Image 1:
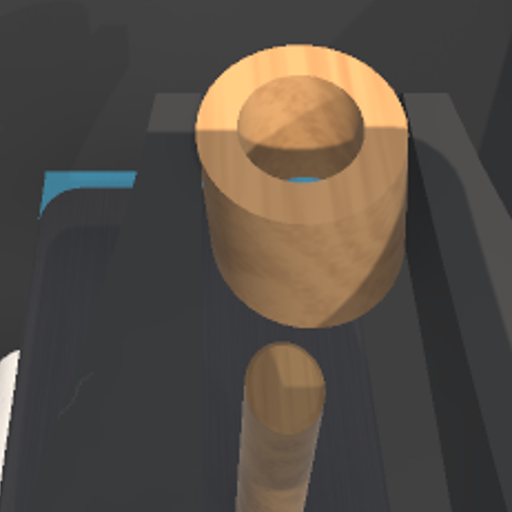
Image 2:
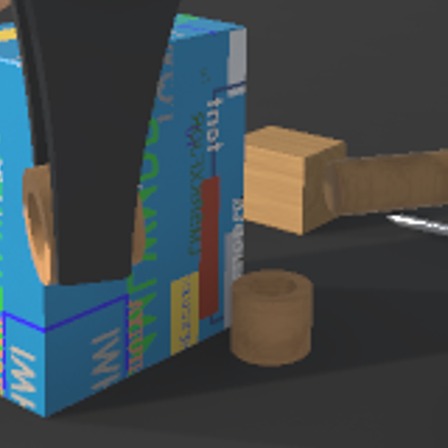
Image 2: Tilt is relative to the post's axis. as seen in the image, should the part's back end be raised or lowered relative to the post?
it should be raised.

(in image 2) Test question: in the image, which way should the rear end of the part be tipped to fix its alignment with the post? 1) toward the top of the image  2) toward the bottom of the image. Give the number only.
1

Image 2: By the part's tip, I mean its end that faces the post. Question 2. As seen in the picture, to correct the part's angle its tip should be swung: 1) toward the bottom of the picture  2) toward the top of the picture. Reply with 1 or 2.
1

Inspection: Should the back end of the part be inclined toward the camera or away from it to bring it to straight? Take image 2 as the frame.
The back end should be inclined 4° away from the camera.

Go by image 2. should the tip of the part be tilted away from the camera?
no
